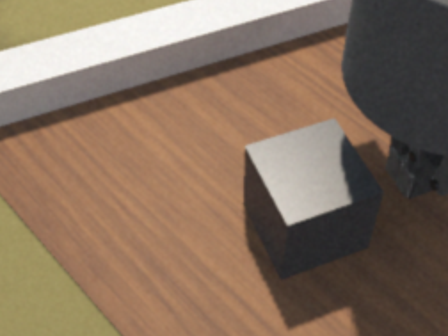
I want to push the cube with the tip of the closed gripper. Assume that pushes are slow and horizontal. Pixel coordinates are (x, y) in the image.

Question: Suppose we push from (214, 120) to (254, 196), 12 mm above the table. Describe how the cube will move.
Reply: It slides, and turns counterclockwise by about 40° (seen from above).
